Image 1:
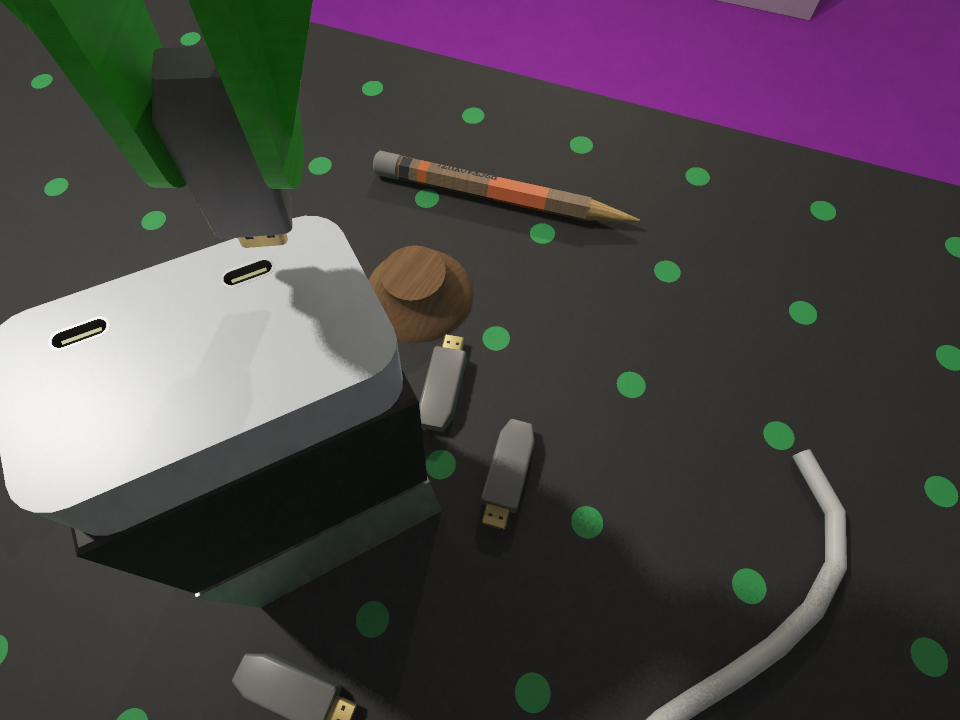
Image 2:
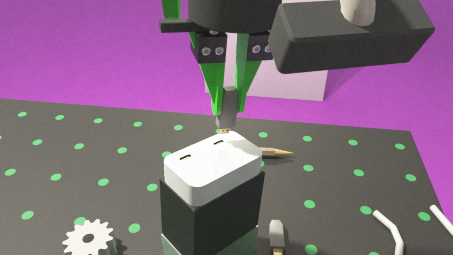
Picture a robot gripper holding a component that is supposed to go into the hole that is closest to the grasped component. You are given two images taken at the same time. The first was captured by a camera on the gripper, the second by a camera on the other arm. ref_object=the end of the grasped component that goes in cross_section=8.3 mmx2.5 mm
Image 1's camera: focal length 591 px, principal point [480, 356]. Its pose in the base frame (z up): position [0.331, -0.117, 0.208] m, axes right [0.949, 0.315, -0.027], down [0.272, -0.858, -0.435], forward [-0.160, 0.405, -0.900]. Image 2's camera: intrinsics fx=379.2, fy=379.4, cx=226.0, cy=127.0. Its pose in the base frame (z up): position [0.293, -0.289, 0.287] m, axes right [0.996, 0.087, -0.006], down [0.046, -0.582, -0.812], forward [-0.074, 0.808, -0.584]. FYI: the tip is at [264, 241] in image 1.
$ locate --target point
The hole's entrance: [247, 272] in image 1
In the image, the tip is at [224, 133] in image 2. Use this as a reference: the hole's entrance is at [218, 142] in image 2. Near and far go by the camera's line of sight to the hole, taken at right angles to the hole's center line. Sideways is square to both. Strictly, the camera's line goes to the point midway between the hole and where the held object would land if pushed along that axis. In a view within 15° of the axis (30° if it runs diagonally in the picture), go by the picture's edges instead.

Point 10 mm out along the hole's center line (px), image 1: [230, 238]
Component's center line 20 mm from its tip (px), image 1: [231, 164]
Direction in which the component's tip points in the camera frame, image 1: [-0.09, 0.40, 0.91]
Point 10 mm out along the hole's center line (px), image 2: [219, 131]
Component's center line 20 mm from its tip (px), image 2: [227, 110]
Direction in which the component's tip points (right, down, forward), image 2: [-0.11, 0.80, 0.59]
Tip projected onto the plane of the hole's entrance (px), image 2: [223, 140]
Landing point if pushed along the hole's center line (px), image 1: [273, 262]
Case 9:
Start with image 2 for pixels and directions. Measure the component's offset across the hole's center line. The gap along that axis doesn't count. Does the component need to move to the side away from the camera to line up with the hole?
No
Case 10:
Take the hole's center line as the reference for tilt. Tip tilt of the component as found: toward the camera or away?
As found, the tip is tilted 4° away from the camera.
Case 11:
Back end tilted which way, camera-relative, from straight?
Toward the camera.
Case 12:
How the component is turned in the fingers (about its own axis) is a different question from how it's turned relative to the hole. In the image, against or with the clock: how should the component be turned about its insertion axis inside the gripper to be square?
with the clock
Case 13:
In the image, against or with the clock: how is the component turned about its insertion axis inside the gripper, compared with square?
against the clock
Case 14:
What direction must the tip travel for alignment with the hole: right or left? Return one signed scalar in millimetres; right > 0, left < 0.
-3.6
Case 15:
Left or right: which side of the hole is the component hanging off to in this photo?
right
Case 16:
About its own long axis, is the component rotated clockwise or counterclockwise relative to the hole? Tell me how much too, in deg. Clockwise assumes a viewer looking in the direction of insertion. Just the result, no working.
19° clockwise
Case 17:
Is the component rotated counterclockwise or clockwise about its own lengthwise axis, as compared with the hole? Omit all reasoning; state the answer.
Clockwise
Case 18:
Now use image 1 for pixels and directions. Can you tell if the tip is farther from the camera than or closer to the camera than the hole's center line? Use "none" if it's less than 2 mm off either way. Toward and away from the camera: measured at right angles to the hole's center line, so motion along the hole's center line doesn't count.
none
